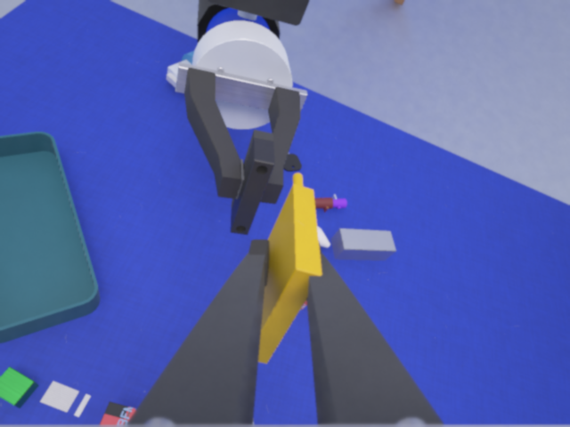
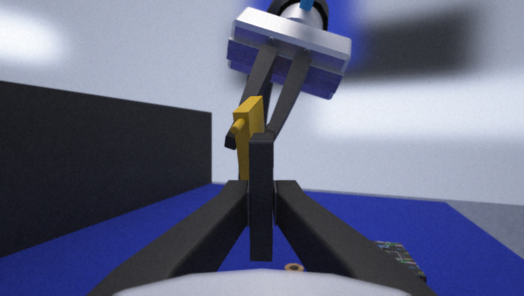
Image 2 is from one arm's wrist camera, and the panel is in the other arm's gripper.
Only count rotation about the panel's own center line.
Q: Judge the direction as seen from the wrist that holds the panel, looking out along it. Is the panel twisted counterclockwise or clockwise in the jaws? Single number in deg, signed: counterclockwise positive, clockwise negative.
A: -20
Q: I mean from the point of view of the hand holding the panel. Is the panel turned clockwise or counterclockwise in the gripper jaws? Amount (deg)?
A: Clockwise, 20°
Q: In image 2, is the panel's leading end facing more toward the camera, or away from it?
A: Toward
